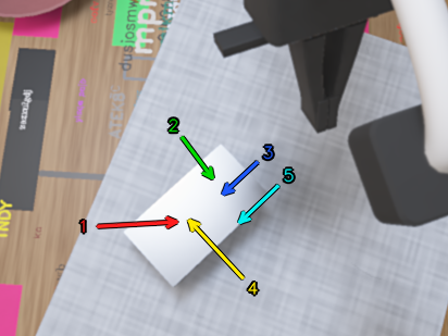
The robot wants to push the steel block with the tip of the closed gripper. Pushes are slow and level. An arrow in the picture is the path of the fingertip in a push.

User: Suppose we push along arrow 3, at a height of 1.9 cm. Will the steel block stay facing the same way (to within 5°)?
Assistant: Yes.
